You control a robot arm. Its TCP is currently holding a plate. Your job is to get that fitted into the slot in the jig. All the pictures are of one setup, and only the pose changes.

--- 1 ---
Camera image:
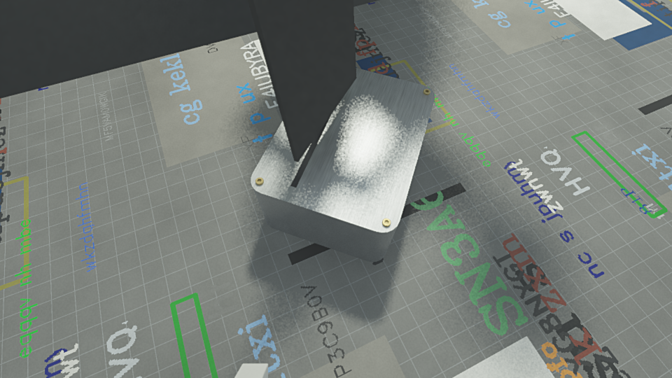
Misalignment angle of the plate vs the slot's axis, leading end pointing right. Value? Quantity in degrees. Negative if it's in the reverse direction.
5

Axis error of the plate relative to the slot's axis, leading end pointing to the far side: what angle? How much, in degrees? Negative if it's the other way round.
-5

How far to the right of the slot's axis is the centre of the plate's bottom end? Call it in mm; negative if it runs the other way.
5.5

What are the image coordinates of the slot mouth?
[318, 135]

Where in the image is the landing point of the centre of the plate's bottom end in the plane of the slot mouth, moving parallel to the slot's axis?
[328, 126]

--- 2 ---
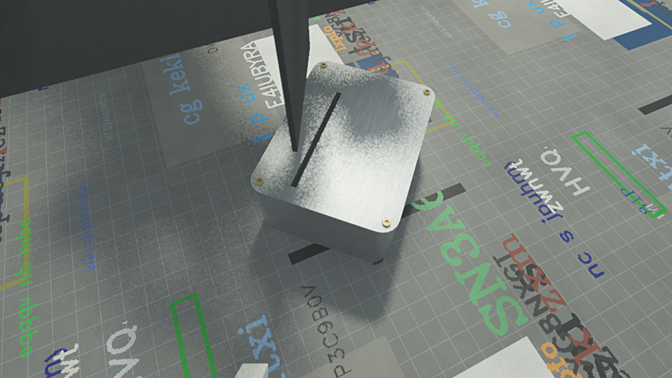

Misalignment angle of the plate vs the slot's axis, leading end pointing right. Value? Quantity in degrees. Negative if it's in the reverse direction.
0

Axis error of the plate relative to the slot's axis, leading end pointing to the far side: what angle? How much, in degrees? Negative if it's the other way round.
0

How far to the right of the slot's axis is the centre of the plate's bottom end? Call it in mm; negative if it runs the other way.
-6.4

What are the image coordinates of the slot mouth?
[318, 135]

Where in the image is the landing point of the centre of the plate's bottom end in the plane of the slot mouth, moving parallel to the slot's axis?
[305, 131]

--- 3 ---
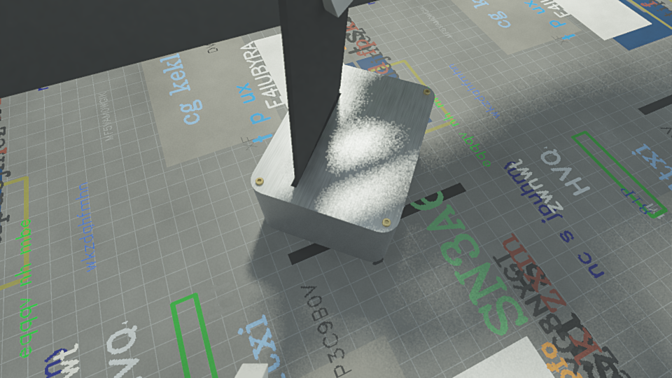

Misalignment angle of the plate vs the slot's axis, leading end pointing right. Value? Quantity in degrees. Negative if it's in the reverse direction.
-3

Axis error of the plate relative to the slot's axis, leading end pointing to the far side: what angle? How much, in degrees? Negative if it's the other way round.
2

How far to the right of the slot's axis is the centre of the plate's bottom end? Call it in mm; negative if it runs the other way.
0.8

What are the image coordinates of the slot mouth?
[318, 135]

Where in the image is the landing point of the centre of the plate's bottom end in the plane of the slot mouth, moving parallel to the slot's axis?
[319, 131]

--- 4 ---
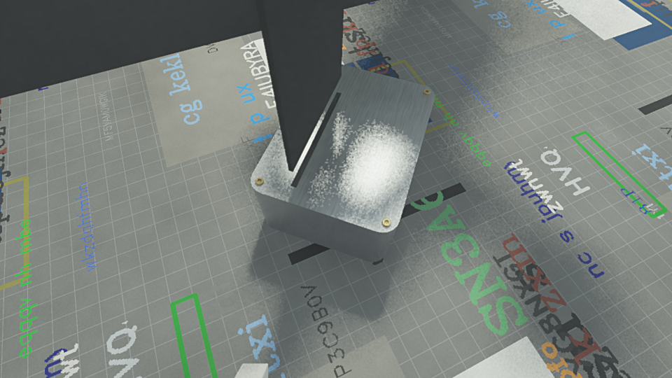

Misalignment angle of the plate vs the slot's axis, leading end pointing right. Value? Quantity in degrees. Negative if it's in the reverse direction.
0

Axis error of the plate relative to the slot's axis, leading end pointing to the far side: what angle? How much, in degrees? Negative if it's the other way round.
0

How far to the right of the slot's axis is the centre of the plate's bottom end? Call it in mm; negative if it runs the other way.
0.0

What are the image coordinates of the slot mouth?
[318, 135]

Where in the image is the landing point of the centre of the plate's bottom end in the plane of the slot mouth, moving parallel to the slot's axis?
[318, 135]

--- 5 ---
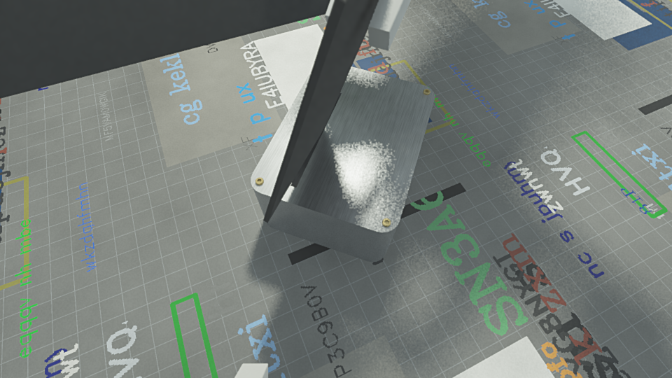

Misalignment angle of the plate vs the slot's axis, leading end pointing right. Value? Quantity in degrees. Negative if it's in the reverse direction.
-18

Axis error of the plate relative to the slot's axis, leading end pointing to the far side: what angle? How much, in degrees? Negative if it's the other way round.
0

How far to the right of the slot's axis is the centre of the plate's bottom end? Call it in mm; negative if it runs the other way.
-11.4

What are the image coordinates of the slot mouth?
[318, 135]

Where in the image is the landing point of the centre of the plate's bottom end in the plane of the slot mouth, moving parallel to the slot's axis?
[299, 175]

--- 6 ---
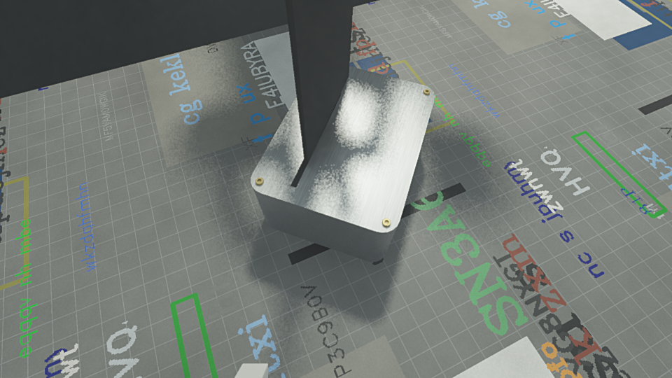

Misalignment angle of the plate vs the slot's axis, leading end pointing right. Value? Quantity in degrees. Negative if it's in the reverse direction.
0

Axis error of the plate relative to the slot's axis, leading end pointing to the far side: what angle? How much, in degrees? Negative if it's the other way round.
0

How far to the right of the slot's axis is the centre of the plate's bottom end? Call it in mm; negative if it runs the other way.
5.8

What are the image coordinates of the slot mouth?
[318, 135]

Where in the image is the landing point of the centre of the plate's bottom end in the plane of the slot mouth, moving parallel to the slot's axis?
[328, 116]

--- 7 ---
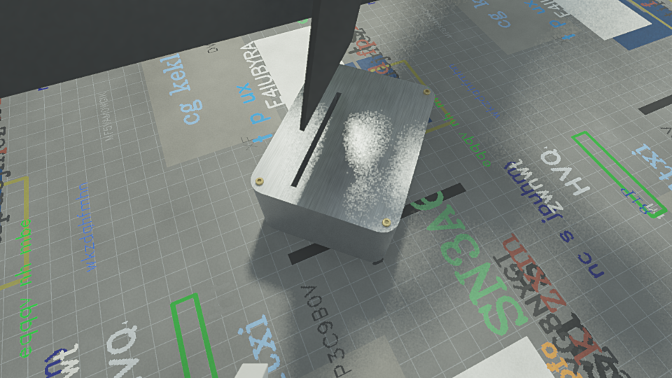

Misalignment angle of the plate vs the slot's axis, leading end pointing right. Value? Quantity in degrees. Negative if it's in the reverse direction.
-8

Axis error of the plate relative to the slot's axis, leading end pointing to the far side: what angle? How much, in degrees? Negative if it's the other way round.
2

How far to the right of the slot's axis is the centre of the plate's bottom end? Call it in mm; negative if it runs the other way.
5.7

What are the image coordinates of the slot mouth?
[318, 135]

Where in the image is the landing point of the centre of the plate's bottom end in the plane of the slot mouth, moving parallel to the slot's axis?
[328, 119]
